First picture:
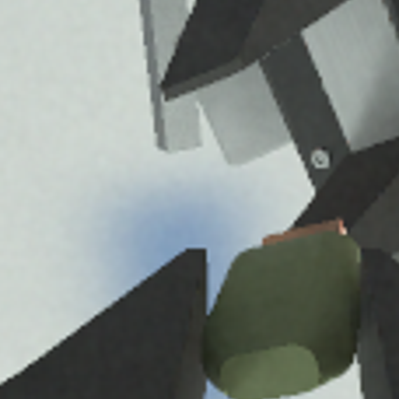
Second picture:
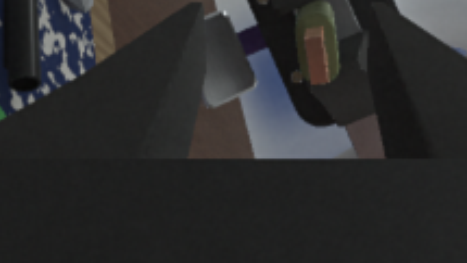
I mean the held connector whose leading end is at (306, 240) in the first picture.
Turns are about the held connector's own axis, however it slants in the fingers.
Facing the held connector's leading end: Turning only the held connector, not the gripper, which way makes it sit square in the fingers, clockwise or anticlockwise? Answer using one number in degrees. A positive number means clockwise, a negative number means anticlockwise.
-16

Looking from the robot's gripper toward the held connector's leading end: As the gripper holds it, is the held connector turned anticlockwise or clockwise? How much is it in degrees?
16 deg anticlockwise
